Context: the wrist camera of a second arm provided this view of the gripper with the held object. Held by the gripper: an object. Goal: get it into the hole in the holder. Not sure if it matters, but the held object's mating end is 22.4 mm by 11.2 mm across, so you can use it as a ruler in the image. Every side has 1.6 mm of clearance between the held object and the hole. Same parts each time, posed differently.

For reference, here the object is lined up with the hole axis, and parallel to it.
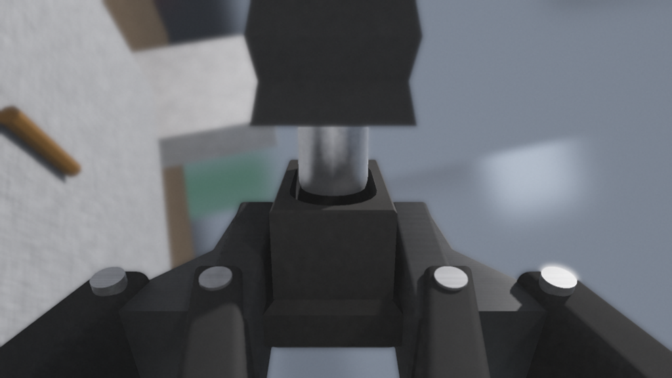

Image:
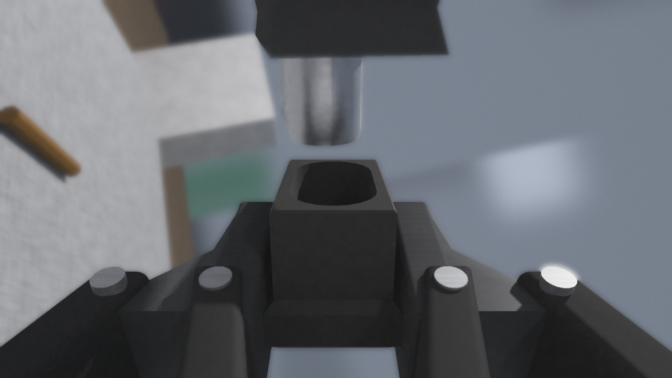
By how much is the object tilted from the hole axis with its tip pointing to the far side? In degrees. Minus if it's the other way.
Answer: 3
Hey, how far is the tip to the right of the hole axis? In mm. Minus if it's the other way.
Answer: -2.4
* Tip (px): (318, 128)
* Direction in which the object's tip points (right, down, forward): [0.00, 0.93, 0.37]

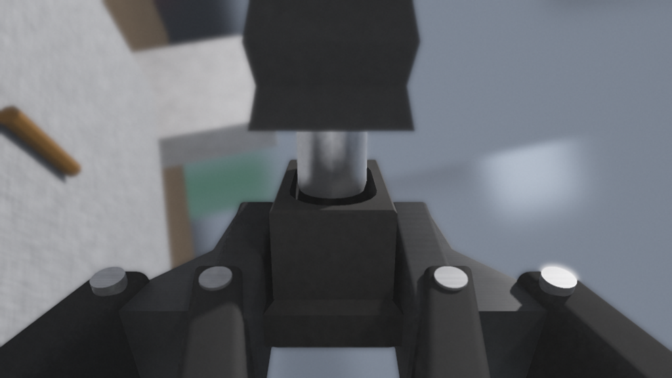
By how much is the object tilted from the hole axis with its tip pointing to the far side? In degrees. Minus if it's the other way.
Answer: 0
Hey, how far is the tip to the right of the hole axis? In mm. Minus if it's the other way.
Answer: -0.2
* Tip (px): (332, 177)
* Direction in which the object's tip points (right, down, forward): [0.00, 0.95, 0.32]

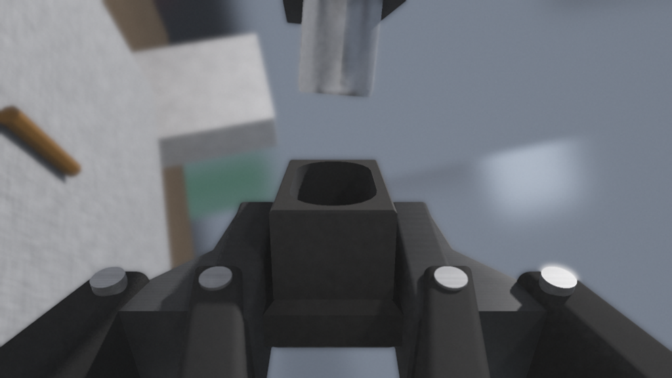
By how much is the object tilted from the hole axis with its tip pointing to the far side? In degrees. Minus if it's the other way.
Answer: -6
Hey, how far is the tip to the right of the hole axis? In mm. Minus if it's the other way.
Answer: -0.1
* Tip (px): (332, 94)
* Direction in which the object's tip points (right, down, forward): [-0.08, 0.97, 0.22]

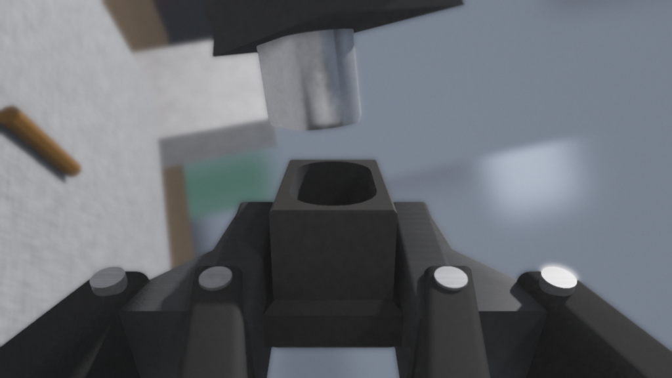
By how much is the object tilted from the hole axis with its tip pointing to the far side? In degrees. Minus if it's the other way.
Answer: -3
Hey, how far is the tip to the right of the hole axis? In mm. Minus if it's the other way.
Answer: -3.5
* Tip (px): (312, 123)
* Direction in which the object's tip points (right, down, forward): [0.12, 0.96, 0.27]
